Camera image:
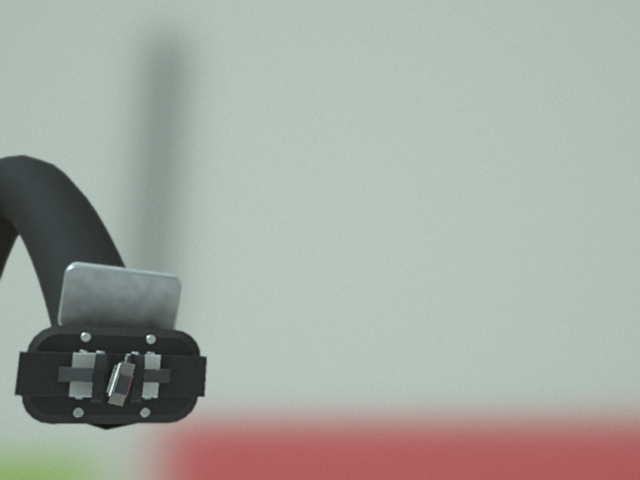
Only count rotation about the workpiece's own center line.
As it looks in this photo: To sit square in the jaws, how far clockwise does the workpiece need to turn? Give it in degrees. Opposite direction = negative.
-13
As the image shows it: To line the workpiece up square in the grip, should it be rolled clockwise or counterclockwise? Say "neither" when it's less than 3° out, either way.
Counterclockwise
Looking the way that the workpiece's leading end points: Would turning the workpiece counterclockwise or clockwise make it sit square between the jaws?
Clockwise
